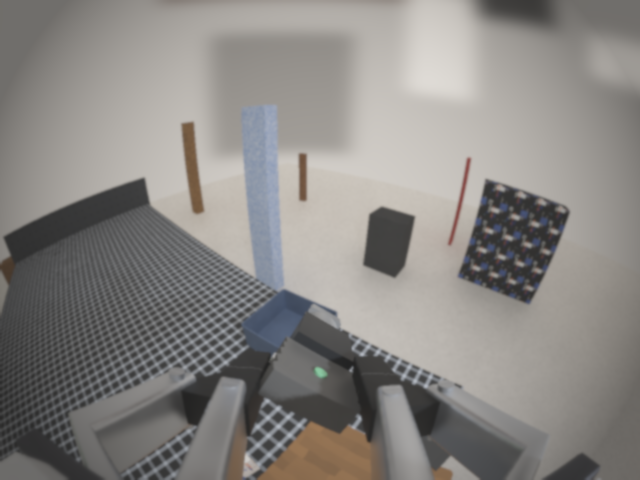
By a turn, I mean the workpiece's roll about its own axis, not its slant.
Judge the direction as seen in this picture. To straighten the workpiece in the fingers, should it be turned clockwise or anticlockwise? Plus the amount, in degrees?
28° anticlockwise
